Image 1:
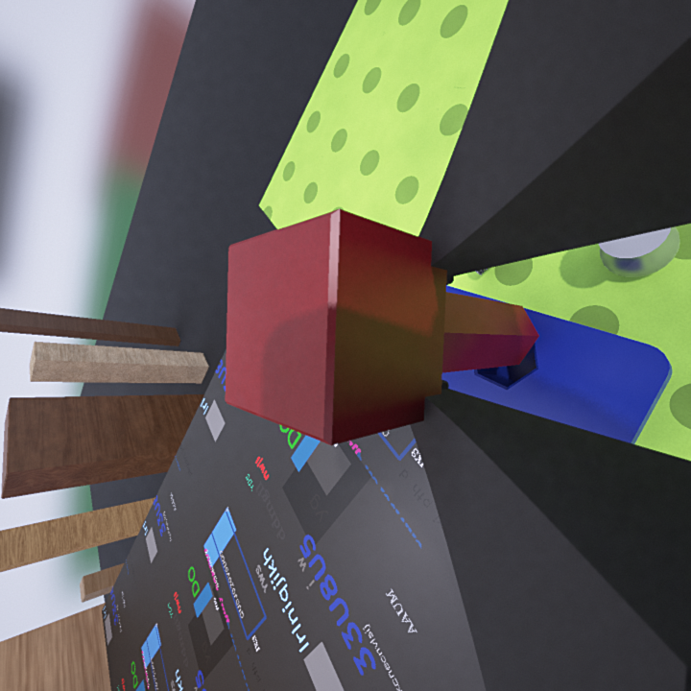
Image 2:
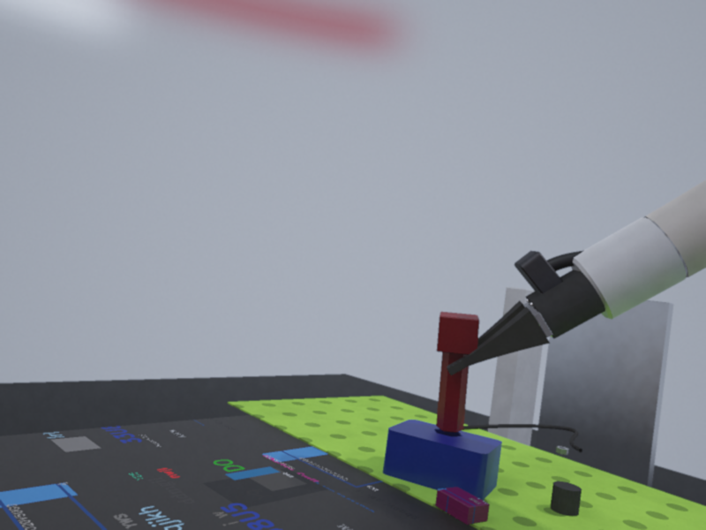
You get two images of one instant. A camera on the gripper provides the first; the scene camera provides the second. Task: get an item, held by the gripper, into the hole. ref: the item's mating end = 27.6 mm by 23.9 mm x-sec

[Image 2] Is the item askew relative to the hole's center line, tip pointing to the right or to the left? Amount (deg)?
2° right
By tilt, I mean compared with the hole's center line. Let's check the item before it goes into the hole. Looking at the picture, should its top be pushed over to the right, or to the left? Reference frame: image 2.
Right
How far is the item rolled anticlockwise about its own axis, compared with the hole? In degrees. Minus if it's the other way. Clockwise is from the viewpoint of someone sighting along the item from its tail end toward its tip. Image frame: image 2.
18
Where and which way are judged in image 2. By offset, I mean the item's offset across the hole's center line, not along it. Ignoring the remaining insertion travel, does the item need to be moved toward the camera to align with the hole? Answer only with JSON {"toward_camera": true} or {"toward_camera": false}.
{"toward_camera": true}
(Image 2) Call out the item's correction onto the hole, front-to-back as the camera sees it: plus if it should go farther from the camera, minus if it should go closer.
-8.4 mm
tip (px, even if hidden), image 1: [504, 334]
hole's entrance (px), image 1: [502, 354]
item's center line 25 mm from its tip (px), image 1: [477, 333]
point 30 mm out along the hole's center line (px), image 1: [472, 349]
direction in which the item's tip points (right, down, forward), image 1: [0.73, 0.00, 0.68]
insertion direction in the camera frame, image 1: [0.69, 0.09, 0.71]
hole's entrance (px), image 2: [448, 432]
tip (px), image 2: [449, 428]
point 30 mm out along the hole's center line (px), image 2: [452, 402]
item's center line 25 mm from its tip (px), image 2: [451, 404]
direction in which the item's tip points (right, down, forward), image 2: [-0.07, 1.00, 0.06]
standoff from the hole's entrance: 2.4 mm
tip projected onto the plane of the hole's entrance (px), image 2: [449, 430]
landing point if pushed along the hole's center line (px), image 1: [506, 335]
